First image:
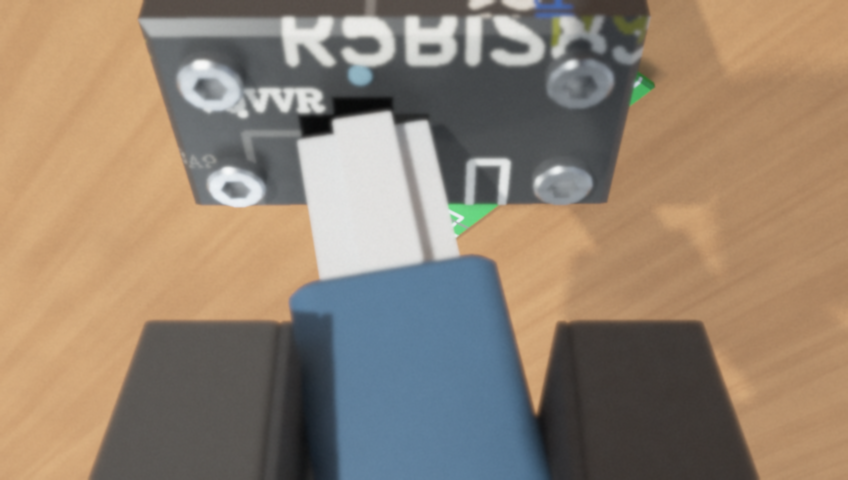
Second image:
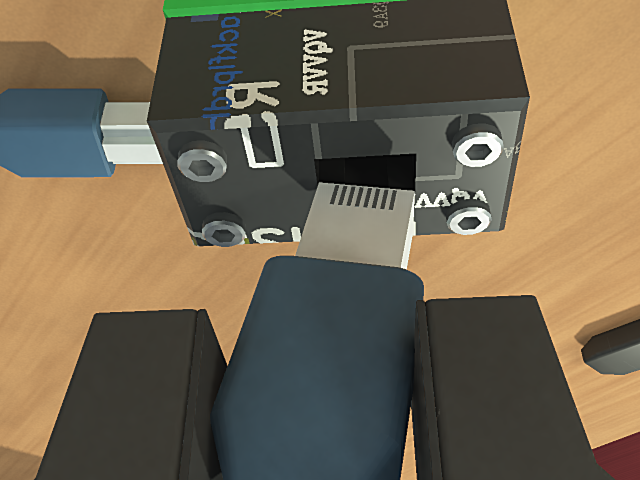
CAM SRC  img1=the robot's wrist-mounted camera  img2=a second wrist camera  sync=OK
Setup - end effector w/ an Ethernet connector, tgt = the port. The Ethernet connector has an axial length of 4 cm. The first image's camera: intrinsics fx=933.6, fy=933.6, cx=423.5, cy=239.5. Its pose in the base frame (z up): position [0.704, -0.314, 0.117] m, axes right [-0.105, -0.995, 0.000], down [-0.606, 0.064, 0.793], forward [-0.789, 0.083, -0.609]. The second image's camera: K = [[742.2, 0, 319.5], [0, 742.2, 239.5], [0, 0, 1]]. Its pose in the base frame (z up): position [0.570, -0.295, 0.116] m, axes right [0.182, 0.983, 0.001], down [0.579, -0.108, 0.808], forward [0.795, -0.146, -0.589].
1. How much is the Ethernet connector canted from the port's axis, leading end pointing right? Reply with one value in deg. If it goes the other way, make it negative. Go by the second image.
11.2

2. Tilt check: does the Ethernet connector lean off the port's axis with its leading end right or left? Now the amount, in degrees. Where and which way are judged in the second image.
Right, 11.2°

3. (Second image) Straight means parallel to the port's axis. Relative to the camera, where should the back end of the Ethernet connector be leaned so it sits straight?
Away from the camera

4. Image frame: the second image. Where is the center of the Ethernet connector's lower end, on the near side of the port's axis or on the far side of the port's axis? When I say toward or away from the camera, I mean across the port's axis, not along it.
Far side
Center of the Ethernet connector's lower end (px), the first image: (363, 149)
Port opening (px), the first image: (365, 140)
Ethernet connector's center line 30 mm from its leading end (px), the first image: (428, 469)
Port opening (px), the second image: (366, 176)
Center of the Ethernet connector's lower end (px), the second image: (367, 205)
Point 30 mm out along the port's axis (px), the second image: (377, 404)
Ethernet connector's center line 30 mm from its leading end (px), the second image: (315, 413)
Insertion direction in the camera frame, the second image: [0.00, -0.81, 0.59]
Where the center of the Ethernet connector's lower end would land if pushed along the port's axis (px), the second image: (366, 187)
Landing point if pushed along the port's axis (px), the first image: (365, 125)

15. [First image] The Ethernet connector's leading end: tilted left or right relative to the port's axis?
Left
